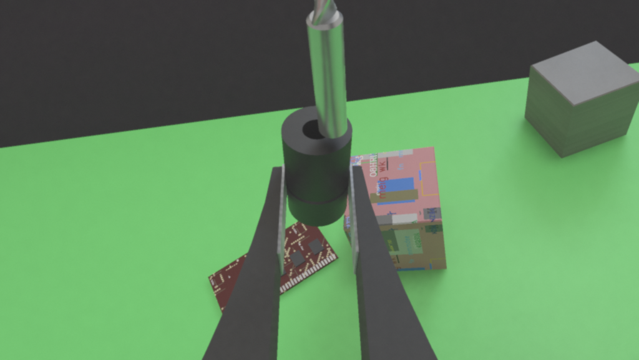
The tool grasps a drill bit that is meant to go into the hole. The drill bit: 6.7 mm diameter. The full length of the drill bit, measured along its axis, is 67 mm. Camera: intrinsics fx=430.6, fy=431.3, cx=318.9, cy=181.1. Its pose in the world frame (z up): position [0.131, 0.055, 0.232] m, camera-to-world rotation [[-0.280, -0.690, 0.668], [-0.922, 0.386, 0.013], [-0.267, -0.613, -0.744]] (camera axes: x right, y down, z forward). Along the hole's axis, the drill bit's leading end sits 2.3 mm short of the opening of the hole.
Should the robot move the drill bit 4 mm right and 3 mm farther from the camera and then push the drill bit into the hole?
No. That move goes the wrong way. Swing the drill bit's rear end 4 degrees right and 4 degrees farther from the camera, pivoting on its leading end. Move the drill bit 4 mm left and 3 mm farther from the camera. Then push it straight in.
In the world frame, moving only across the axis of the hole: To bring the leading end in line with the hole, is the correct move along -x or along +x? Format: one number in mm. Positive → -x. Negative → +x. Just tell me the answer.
-4
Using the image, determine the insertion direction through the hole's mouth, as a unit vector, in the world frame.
[0.07, 0.26, -0.96]
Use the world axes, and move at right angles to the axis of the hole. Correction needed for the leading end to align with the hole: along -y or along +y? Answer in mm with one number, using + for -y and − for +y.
-3
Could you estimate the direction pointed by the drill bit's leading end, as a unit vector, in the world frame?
[0.12, 0.16, -0.98]
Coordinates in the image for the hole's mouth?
(316, 129)
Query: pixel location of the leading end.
(333, 129)
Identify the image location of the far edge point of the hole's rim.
(317, 119)
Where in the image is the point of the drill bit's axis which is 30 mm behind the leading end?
(324, 16)
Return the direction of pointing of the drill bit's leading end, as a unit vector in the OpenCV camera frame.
[0.08, 0.58, 0.81]
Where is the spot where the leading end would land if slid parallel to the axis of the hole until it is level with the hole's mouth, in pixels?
(332, 136)
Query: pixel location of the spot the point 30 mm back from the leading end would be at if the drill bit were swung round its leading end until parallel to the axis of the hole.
(336, 9)
